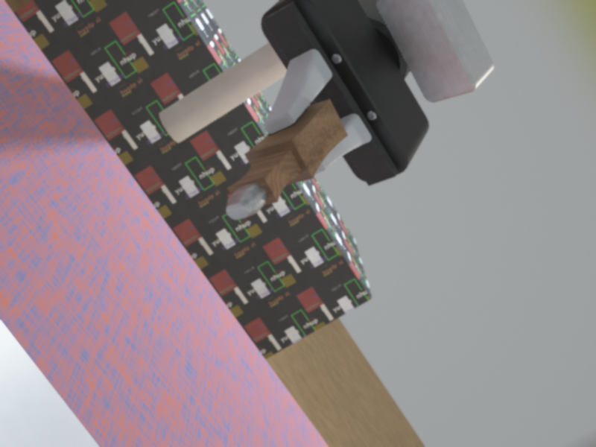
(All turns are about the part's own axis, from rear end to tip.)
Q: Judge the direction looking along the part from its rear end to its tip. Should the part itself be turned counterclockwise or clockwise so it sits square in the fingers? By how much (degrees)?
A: clockwise, 5°
